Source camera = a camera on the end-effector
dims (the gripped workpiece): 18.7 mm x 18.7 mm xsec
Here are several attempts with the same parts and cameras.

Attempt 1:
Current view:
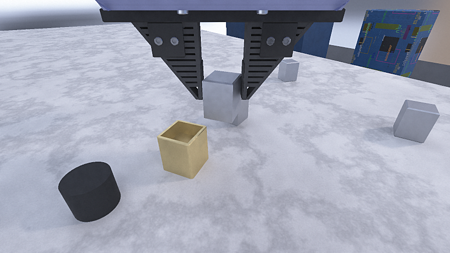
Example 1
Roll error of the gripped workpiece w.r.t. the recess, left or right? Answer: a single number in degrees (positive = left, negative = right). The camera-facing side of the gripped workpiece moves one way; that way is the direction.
-3.4

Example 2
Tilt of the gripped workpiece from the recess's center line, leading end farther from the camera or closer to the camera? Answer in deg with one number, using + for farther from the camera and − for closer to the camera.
+2.0

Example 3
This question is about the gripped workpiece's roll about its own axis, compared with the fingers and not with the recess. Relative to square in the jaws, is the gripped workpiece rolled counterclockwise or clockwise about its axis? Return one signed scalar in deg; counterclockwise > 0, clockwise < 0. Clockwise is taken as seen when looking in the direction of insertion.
-20.2

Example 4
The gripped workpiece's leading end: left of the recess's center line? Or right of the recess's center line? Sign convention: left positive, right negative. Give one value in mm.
-27
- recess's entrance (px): (182, 131)
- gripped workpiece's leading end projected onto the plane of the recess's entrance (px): (222, 122)
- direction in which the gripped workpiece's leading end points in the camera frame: [0.00, 0.85, 0.53]

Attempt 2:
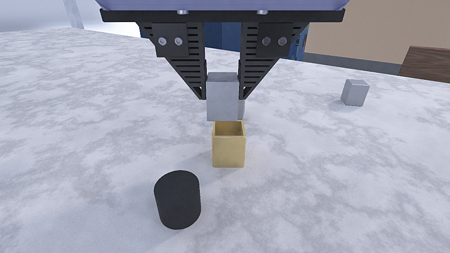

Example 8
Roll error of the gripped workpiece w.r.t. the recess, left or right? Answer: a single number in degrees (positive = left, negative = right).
0.0

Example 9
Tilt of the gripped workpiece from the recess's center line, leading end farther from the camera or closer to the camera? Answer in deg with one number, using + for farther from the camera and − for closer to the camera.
-1.6

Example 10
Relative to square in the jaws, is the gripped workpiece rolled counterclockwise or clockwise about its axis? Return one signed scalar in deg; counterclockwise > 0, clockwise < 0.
0.0

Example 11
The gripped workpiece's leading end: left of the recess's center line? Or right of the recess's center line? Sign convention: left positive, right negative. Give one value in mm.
+4
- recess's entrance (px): (228, 128)
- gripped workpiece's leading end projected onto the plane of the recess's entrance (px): (222, 132)
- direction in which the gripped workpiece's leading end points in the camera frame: [-0.01, 0.88, 0.47]

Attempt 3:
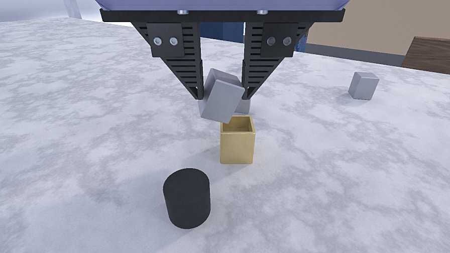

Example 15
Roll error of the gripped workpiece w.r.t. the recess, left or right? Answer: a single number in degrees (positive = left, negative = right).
-11.6

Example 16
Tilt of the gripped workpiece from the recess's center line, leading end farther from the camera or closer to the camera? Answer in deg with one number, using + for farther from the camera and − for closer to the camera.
-1.9

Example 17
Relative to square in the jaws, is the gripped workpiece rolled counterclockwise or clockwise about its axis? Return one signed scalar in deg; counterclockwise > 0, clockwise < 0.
+11.9

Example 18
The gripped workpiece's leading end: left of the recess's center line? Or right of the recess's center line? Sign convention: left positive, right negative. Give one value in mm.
+17
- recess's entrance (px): (236, 123)
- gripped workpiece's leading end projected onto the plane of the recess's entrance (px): (212, 126)
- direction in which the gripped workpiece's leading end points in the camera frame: [-0.38, 0.80, 0.47]
